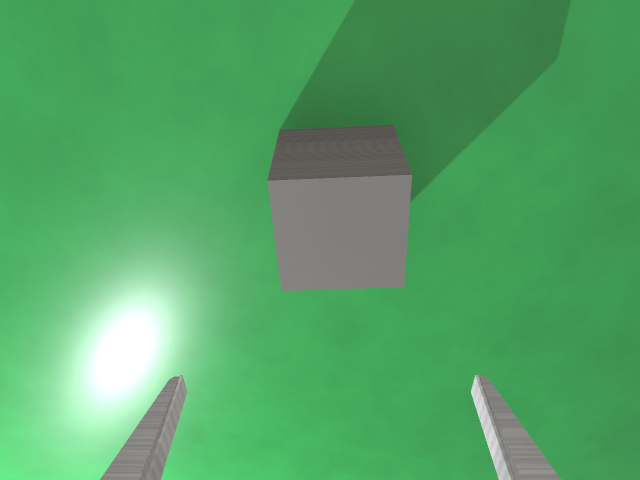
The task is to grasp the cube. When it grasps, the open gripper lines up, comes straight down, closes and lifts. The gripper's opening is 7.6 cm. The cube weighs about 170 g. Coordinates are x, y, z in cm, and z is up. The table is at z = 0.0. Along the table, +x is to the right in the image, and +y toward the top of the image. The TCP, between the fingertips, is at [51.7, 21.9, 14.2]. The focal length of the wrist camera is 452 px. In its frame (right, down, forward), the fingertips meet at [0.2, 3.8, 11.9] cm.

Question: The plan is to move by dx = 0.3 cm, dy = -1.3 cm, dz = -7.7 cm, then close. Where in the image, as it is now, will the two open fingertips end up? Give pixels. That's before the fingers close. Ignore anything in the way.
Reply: [245, 253] and [425, 252]

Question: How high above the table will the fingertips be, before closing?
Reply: 6.5 cm

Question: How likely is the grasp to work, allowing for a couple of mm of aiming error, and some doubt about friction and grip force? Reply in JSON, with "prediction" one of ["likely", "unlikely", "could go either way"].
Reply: {"prediction": "unlikely"}

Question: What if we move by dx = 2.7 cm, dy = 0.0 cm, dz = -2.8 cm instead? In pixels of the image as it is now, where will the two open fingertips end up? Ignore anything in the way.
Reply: [293, 310] and [534, 310]
